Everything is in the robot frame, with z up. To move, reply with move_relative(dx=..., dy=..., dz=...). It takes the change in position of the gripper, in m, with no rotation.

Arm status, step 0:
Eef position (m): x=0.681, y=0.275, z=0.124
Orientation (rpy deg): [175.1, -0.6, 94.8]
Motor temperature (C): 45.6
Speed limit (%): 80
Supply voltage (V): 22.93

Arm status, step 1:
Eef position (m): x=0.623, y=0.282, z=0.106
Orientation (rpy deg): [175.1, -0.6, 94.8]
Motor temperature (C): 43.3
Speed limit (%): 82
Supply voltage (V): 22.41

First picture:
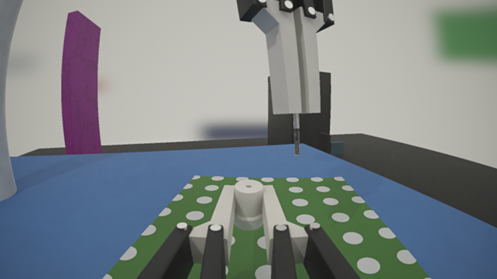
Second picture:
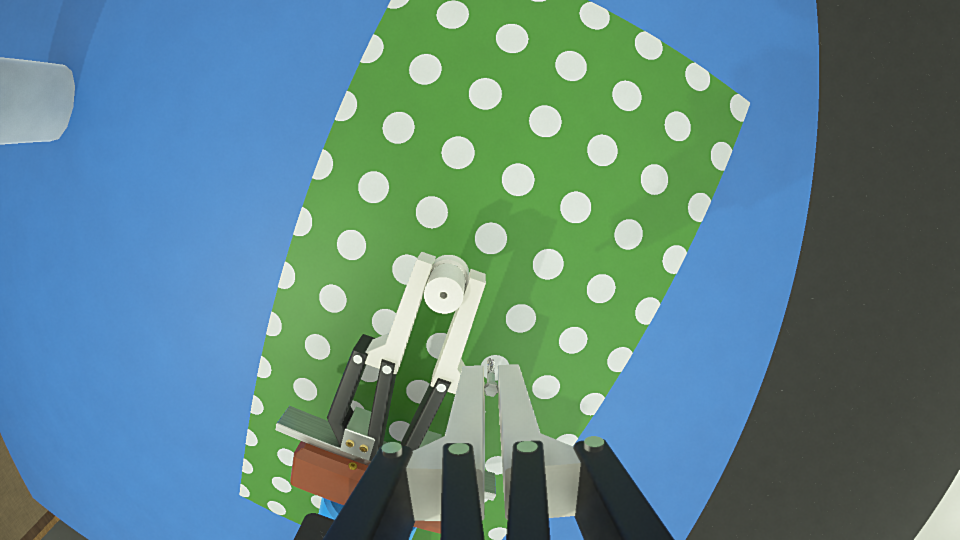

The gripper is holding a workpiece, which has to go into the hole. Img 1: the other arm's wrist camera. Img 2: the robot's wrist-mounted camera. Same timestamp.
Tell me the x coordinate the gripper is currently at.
0.623
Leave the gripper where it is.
move_relative(dx=0.000, dy=0.000, dz=0.000)
